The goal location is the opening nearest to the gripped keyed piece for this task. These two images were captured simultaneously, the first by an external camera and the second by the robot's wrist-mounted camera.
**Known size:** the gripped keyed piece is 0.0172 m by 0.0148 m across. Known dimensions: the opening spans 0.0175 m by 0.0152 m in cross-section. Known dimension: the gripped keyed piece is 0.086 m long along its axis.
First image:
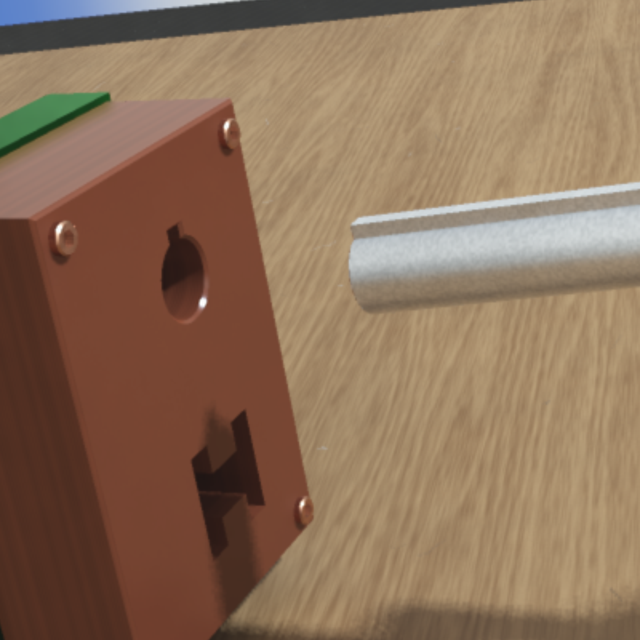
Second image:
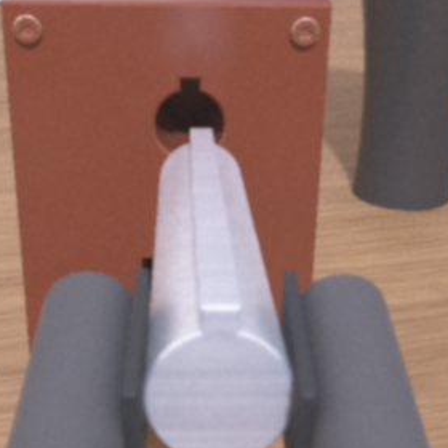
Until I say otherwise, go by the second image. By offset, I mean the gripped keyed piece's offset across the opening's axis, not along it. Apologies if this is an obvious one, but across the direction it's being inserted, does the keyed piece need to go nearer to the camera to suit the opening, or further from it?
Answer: further
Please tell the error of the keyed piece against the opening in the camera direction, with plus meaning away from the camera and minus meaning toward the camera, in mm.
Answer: -1 mm
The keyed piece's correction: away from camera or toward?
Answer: Away from the camera.
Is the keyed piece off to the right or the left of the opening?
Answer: It's off to the right.
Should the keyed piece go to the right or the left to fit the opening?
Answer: It should go to the left.
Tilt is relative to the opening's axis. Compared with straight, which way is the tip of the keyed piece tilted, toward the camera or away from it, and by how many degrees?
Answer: Away from the camera, 6°
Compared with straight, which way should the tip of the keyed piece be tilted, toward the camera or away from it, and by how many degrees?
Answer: Toward the camera, 6°
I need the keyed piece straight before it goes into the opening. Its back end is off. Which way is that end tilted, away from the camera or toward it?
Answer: Toward the camera.
